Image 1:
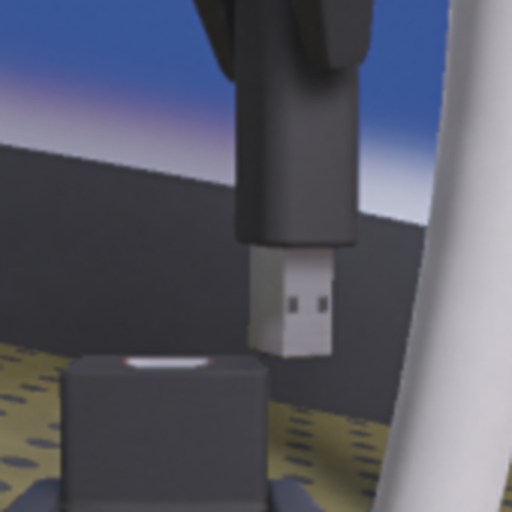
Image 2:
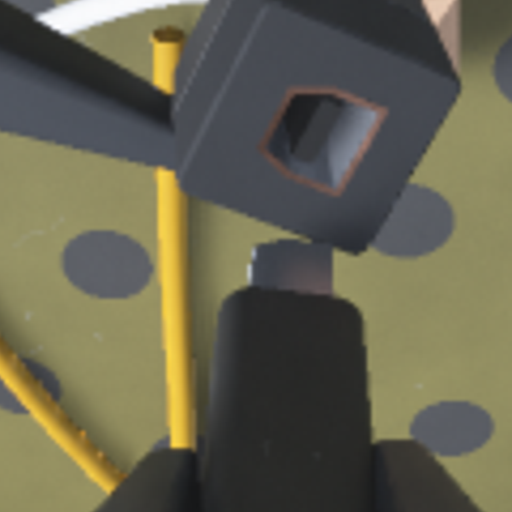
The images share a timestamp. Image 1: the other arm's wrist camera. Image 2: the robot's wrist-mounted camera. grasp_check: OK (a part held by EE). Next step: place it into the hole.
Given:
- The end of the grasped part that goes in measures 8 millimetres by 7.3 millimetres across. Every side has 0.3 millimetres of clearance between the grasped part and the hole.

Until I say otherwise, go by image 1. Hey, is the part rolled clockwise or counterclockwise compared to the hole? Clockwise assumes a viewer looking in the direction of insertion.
counterclockwise

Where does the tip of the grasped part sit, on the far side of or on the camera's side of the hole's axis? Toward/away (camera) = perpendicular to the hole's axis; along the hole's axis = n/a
far side

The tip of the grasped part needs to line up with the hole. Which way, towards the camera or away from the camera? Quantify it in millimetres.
towards, 4.0 mm

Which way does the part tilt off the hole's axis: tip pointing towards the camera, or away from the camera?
away

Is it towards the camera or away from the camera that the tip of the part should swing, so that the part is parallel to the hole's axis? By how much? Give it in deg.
towards, 6 deg
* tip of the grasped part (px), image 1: (293, 351)
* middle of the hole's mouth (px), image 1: (166, 362)
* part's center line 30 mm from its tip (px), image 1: (296, 80)
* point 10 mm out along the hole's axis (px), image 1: (166, 269)
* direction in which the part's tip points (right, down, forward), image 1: [0.00, 0.99, 0.17]
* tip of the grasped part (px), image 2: (287, 273)
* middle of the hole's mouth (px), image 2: (318, 136)
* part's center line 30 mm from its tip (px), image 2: (286, 470)
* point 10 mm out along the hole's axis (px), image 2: (331, 190)
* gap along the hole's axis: 0.9 mm
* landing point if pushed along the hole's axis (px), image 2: (286, 268)
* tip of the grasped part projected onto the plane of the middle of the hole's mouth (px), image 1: (293, 359)
